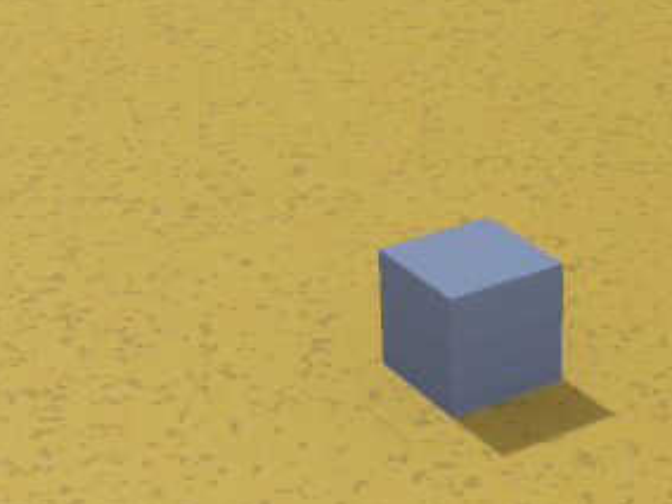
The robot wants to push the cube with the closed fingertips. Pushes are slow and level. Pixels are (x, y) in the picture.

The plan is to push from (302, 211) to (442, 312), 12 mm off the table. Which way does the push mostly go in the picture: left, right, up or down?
right

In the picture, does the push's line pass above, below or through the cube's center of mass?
Below it

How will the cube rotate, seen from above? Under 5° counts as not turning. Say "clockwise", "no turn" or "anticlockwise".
anticlockwise
